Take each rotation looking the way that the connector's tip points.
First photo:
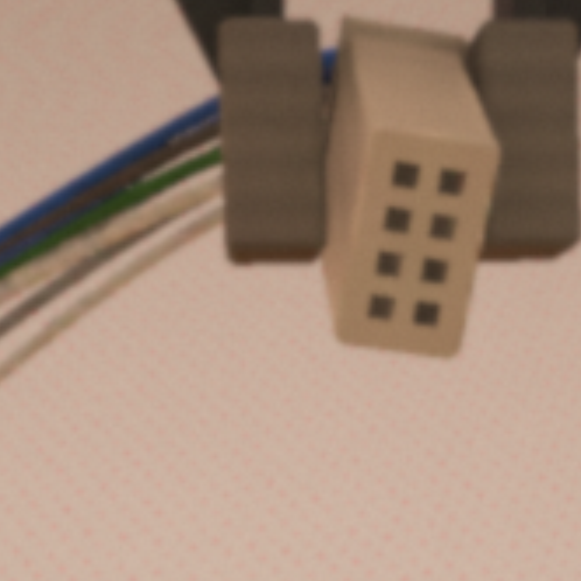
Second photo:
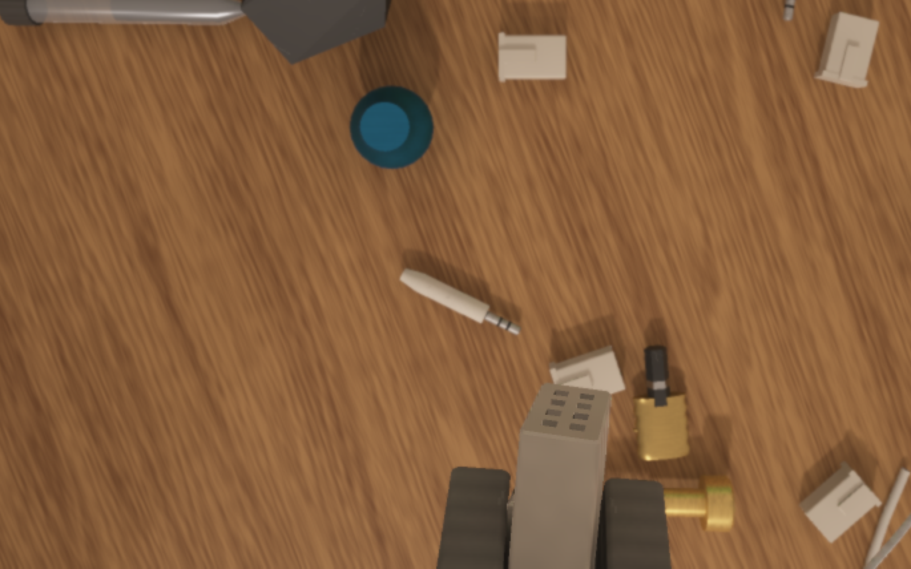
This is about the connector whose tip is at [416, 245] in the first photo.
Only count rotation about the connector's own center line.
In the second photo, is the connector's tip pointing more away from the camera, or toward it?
toward

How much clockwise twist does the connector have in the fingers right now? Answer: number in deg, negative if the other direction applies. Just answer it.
-10

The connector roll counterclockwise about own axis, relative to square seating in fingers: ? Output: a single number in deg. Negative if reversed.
10
